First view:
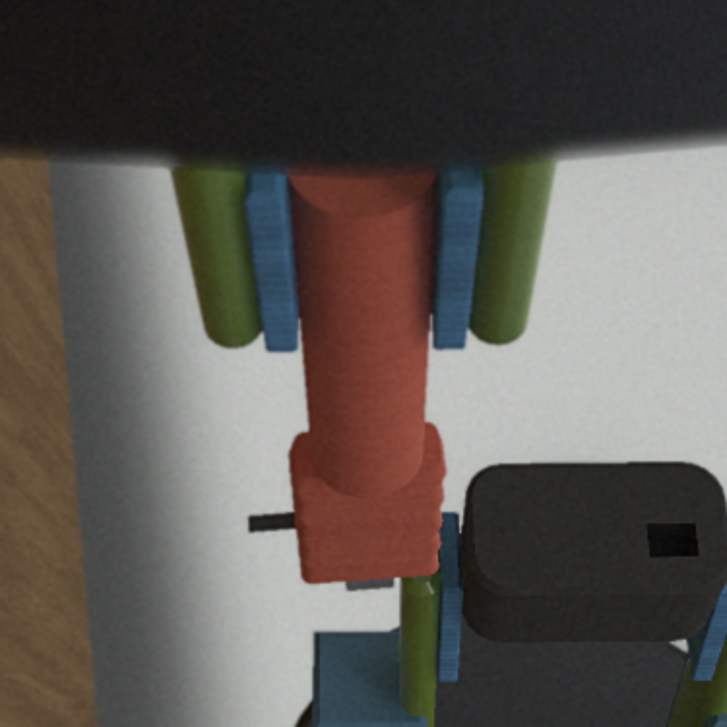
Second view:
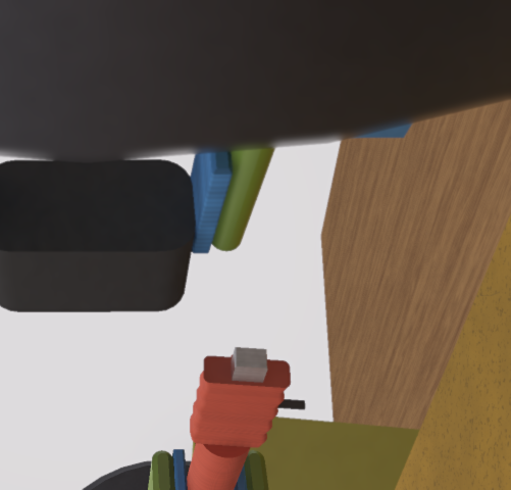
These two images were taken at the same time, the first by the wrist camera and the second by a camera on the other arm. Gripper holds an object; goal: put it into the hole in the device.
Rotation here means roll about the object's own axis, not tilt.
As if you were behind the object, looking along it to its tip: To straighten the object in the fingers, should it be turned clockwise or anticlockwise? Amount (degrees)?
Clockwise, 4 deg
